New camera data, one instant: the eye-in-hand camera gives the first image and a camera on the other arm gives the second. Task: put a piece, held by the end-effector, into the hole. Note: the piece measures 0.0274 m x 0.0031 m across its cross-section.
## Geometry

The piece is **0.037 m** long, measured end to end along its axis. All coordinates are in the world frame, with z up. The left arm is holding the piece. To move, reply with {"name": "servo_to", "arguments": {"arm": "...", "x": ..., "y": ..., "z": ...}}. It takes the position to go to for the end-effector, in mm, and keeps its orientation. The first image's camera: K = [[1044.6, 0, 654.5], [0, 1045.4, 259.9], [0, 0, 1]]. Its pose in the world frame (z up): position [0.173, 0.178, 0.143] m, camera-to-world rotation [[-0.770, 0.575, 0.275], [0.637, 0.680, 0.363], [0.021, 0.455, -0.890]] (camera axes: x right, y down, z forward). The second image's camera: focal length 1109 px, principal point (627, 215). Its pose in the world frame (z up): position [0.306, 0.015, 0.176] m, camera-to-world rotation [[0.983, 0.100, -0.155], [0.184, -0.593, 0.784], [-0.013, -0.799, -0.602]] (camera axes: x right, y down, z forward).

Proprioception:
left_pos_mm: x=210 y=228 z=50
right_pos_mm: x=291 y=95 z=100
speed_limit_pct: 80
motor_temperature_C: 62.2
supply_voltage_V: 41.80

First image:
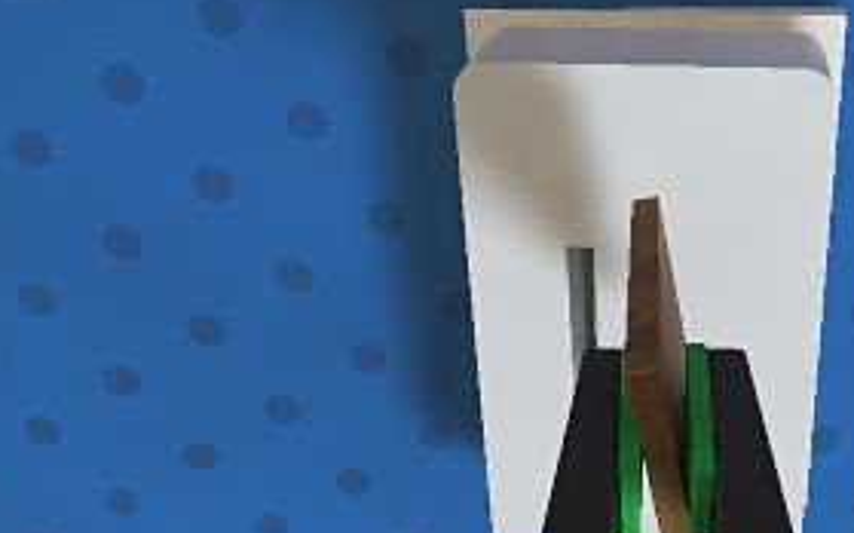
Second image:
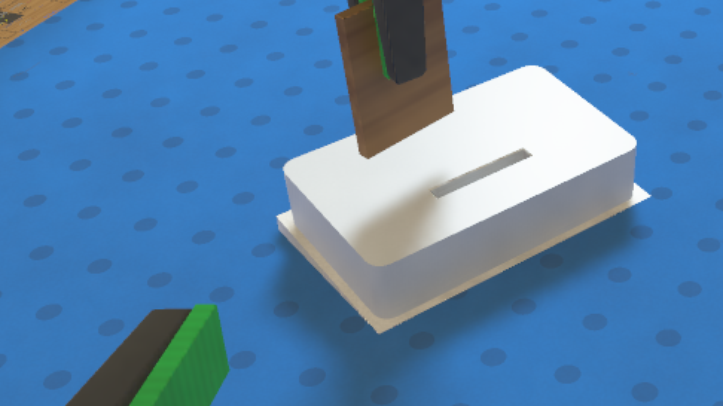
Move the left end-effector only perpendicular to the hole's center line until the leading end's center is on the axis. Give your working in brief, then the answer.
Now at x=210 y=228 z=50
Move by x=17 y=2 z=-1
x: 210 + 17 = 227
y: 228 + 2 = 230
z: 50 - 1 = 49
Final answer: {"name": "servo_to", "arguments": {"arm": "left", "x": 227, "y": 230, "z": 49}}
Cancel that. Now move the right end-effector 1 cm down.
{"name": "servo_to", "arguments": {"arm": "right", "x": 291, "y": 95, "z": 90}}
